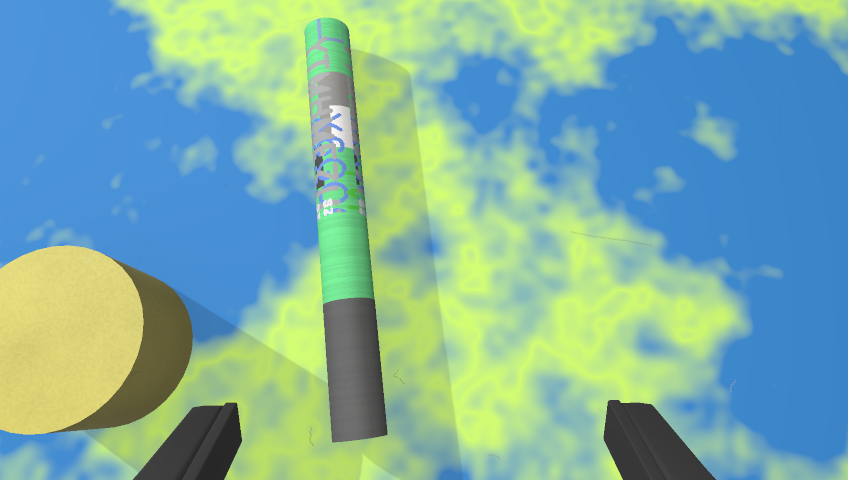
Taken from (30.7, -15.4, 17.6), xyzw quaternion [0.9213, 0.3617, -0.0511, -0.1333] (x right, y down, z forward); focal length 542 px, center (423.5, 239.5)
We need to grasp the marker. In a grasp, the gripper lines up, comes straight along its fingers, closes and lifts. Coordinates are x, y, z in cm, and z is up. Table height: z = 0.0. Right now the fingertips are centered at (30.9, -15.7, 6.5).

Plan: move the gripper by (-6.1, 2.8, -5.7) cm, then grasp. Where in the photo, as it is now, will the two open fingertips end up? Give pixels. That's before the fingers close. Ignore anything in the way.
(236, 215) and (453, 214)

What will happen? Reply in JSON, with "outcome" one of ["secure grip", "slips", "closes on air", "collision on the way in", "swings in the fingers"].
{"outcome": "secure grip"}
